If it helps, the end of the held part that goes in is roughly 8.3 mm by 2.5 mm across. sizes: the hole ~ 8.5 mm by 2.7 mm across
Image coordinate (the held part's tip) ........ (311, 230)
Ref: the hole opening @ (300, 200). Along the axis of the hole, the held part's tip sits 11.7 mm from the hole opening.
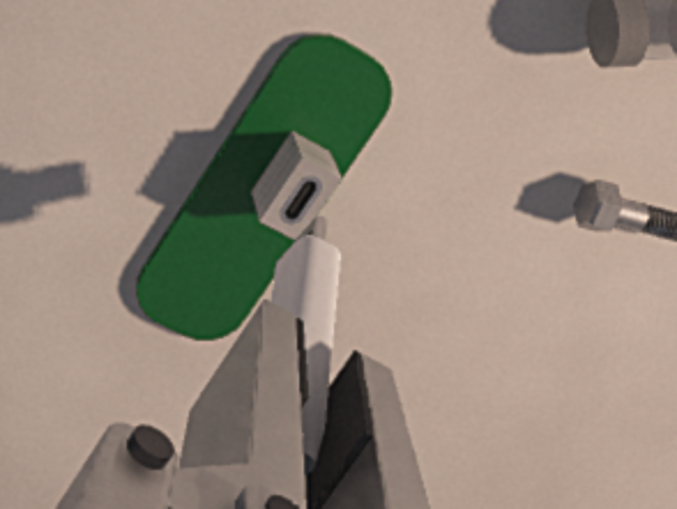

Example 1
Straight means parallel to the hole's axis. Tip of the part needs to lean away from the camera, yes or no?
Yes

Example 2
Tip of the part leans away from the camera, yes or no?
No

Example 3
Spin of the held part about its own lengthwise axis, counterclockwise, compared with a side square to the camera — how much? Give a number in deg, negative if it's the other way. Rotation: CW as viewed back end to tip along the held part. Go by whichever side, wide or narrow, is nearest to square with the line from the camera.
-27

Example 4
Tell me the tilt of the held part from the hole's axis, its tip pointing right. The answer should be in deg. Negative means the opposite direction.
+18

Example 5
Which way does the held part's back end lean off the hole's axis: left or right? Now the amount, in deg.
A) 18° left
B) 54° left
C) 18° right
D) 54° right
A

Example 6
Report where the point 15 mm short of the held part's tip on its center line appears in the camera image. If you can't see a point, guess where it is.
(303, 294)

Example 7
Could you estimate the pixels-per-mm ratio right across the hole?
5.5

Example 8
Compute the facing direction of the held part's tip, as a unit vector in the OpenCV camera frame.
[0.12, -0.57, 0.81]

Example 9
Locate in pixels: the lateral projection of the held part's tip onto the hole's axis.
(311, 230)

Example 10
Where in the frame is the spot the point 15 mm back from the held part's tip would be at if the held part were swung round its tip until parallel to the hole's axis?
(327, 274)

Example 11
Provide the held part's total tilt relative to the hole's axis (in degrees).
21°
